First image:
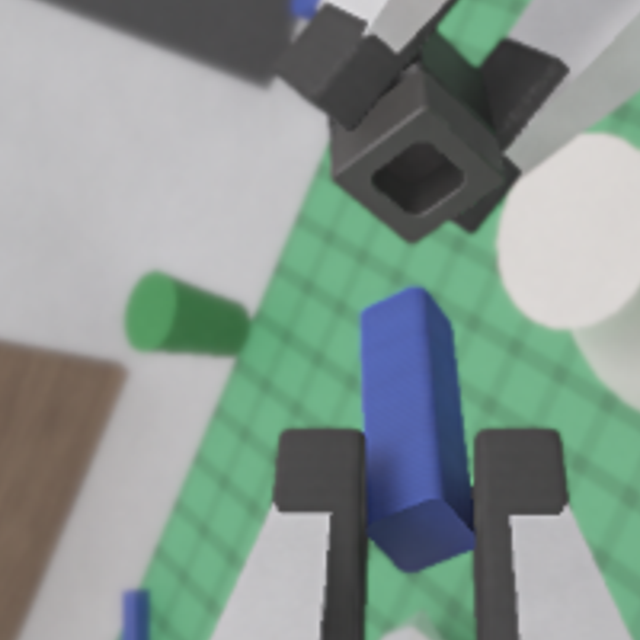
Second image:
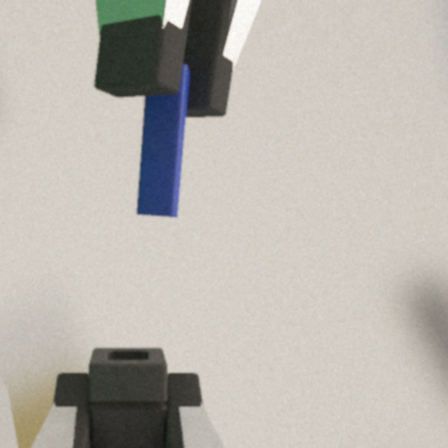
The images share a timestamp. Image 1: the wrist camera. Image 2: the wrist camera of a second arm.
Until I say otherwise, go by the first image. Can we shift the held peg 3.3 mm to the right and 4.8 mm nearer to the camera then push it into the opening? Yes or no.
No. That move goes the wrong way. Tilt the held peg's rear end 3.7° further from the camera, pivoting on its tip. Roll it 11.1° anticlockwise, as seen from its rear end. Move the held peg 3.3 mm to the right and 4.8 mm further from the camera. Then push it straight in.
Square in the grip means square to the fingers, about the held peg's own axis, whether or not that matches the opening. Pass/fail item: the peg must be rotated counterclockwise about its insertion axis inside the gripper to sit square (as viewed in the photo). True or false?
False
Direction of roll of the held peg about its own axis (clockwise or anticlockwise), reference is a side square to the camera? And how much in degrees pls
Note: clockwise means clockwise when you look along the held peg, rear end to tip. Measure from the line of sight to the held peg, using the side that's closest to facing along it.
26.7° anticlockwise
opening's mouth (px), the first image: [418, 180]
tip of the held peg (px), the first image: [406, 322]
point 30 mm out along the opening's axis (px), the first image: [444, 360]
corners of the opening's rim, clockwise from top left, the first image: [366, 180], [423, 138], [470, 180], [414, 220]
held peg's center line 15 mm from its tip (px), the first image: [414, 427]
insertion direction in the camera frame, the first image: [-0.07, -0.66, 0.75]
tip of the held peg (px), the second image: [157, 216]
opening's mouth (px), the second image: [128, 355]
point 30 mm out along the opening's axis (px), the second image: [128, 209]
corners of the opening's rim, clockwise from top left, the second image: [107, 350], [148, 350], [149, 360], [106, 360]
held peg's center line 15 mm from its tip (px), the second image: [163, 139]
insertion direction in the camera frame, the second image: [0.00, 0.99, 0.14]
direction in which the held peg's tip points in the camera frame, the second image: [-0.07, 0.99, 0.16]
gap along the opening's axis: 28.6 mm
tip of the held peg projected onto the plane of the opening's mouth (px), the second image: [156, 355]
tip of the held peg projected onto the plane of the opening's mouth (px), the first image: [386, 152]
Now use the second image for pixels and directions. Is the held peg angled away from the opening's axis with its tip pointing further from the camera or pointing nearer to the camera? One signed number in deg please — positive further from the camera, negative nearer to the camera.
+0.7
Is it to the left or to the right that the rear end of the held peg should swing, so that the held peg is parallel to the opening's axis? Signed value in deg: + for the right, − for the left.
-4.0
